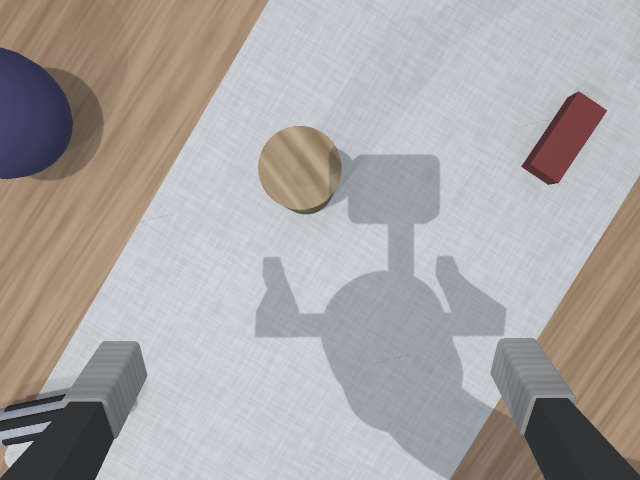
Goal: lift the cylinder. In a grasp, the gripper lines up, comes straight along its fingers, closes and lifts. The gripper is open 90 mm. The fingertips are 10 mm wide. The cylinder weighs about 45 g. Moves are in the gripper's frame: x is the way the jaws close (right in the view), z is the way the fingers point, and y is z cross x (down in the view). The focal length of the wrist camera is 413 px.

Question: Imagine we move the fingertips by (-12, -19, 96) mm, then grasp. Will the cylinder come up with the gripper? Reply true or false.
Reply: true

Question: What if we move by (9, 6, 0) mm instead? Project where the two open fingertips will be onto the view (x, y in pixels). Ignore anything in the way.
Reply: (180, 375) and (521, 372)

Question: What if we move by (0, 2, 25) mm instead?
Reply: (175, 306) and (462, 304)
